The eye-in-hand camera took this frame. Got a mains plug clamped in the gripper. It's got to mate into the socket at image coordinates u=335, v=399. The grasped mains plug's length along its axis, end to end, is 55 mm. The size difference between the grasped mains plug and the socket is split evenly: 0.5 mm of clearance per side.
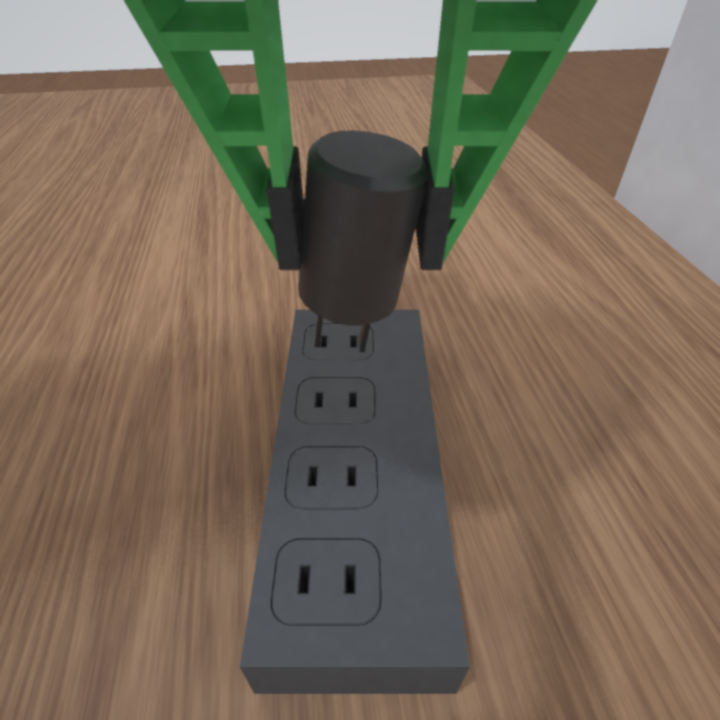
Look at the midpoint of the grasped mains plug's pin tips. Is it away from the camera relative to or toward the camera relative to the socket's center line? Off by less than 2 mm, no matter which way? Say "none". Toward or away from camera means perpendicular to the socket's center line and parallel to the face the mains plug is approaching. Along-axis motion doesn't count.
toward
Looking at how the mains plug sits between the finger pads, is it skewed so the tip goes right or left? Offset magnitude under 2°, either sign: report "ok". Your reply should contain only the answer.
left
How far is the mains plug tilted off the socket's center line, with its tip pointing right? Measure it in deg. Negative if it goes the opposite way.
-8
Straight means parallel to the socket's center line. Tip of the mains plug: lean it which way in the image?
Right
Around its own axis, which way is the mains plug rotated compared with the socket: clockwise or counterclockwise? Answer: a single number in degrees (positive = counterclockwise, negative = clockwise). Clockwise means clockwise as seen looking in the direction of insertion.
0
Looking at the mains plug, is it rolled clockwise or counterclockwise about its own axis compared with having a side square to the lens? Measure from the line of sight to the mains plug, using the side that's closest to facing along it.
counterclockwise
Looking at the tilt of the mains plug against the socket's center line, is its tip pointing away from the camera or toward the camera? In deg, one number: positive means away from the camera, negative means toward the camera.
1
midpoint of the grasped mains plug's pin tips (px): x=339, y=343
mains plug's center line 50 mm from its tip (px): x=366, y=173
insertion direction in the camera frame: [0.00, 0.73, 0.68]
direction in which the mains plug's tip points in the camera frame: [-0.14, 0.72, 0.68]
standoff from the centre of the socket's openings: 0.045 m
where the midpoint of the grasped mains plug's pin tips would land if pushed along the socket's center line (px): x=343, y=440
